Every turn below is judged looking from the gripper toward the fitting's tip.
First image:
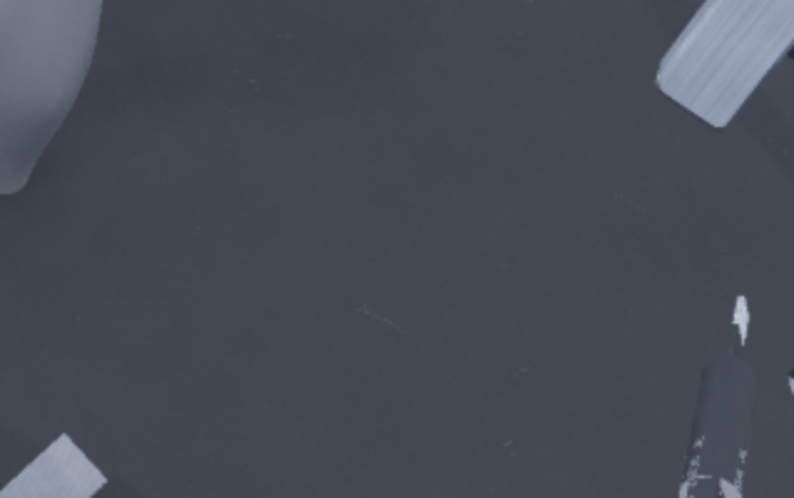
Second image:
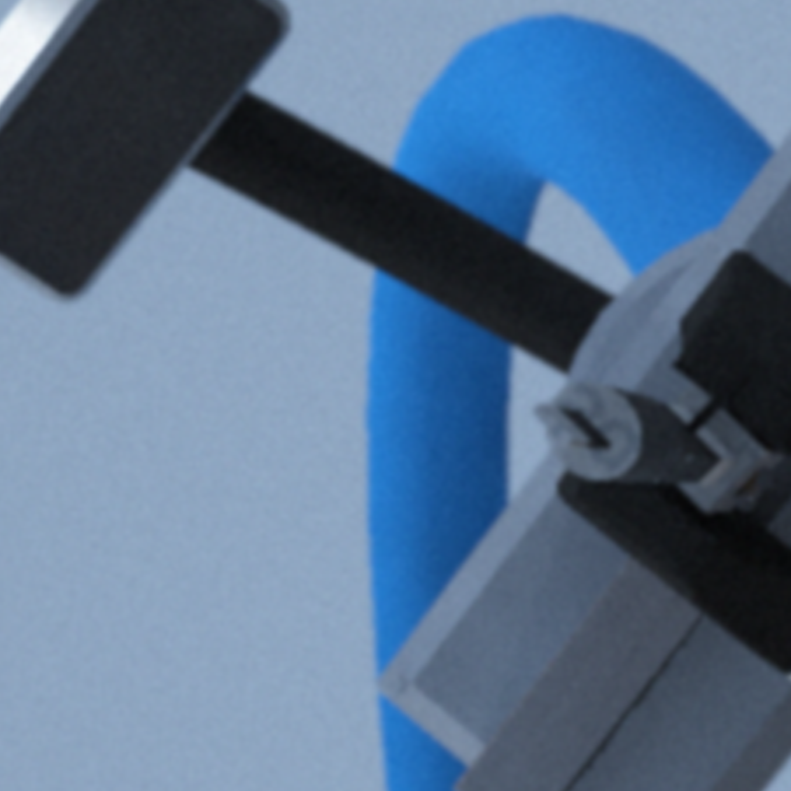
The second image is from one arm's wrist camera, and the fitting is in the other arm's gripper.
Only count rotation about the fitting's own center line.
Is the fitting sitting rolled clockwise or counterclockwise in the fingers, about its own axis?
counterclockwise
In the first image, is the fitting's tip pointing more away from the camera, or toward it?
away
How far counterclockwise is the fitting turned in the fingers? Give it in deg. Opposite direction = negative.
7
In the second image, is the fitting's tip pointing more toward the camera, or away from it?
toward
